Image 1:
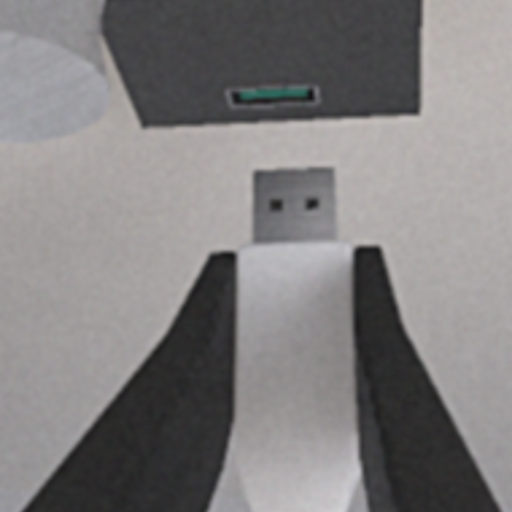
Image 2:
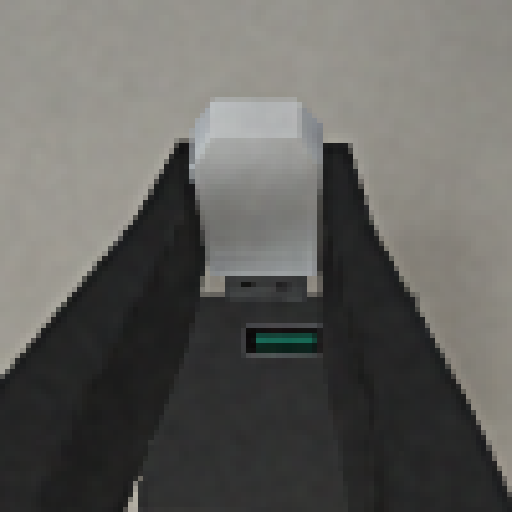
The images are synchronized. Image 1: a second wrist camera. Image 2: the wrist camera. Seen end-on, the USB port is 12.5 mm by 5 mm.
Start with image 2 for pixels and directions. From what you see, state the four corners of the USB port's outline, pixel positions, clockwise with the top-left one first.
(246, 327), (325, 327), (325, 356), (245, 356)
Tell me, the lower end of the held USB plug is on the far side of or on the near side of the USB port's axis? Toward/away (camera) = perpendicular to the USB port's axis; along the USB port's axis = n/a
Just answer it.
Far side
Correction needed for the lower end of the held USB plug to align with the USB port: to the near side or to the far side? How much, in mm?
Near side, 4.8 mm
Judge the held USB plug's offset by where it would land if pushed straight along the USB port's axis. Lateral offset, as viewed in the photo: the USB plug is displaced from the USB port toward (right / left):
Left
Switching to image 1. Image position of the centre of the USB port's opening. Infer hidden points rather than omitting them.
(273, 96)
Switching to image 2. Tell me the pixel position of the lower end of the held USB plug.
(266, 287)
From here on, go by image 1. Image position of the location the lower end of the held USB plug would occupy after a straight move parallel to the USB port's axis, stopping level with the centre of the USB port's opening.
(294, 109)
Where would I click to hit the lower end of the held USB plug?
(295, 174)
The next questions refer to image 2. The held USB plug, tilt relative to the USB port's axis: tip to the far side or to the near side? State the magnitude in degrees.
0°
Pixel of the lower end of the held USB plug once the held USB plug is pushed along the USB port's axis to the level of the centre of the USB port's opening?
(268, 315)
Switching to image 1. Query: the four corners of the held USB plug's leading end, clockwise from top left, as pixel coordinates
(252, 169), (335, 165), (336, 178), (255, 182)
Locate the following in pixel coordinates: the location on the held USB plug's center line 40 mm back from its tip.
(298, 457)
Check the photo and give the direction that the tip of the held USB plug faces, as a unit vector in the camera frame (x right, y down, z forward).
[-0.03, -0.87, 0.50]
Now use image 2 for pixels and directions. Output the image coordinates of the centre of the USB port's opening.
(285, 342)
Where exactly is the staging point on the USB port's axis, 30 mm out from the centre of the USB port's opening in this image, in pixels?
(281, 257)
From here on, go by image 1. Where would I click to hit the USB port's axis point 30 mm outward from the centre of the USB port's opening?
(273, 293)
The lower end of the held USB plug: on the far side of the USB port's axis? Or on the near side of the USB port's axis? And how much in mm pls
Far side, 4.4 mm
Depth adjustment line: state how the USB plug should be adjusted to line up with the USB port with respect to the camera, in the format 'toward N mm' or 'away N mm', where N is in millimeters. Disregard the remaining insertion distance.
toward 4.4 mm
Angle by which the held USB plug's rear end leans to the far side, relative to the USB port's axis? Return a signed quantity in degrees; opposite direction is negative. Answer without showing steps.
0
